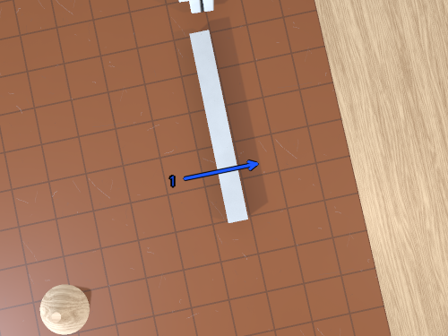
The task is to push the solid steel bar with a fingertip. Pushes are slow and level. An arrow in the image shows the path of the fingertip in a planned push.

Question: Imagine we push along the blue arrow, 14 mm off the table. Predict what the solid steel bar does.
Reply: It slides, and turns counterclockwise by about 30° (seen from above).

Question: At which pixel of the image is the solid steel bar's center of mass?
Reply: (218, 126)

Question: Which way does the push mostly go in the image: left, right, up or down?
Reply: right

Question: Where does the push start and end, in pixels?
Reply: From (184, 178) to (256, 163)
